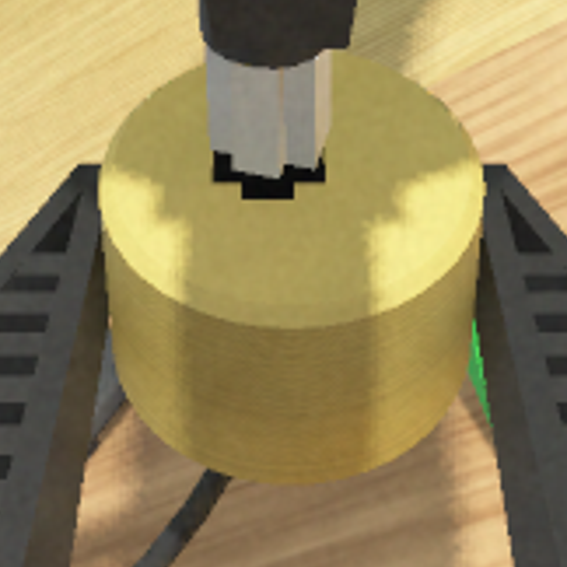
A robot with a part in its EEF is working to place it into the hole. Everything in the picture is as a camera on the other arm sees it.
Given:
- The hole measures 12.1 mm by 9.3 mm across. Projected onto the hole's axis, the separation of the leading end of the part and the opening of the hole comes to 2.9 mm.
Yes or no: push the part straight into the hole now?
No. Roll the part 15° anticlockwise, as seen from its tail end. Then guide it straight in.
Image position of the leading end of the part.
(270, 139)
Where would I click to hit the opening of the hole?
(268, 160)
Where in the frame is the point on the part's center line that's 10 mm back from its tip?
(269, 67)
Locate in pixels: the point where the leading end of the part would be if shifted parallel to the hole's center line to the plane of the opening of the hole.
(270, 160)
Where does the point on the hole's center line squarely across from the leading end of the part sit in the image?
(268, 139)
